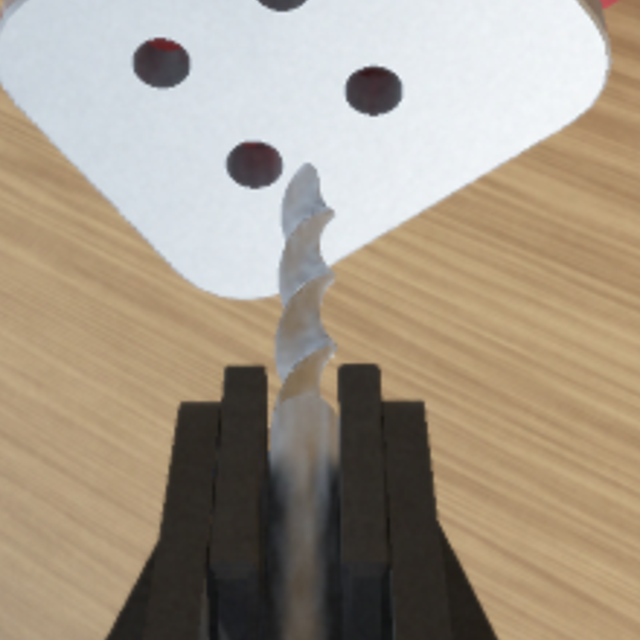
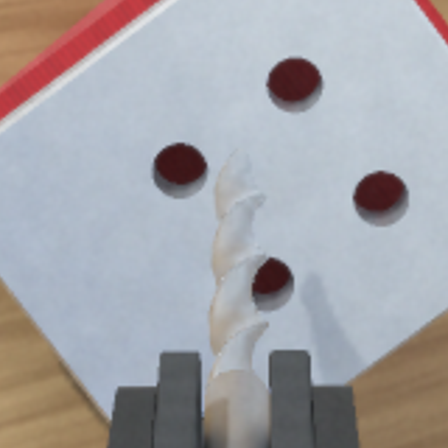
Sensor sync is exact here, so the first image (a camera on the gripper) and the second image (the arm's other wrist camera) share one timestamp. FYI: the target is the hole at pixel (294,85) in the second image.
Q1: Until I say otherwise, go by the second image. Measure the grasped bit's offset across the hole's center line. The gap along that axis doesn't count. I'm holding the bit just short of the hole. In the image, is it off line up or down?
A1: down

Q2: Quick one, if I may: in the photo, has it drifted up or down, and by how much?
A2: Down, 4.9 mm

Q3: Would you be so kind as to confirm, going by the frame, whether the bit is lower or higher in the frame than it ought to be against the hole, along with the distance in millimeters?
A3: Lower, 4.9 mm

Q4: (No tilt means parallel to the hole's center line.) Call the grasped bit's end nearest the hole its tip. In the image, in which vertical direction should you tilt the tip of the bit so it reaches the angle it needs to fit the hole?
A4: Down

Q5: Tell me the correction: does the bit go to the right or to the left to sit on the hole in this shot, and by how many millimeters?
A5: To the right, 4.3 millimeters

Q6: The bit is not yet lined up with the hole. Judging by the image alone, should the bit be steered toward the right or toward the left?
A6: Toward the right

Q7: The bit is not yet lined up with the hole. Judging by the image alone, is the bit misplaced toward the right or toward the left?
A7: Toward the left
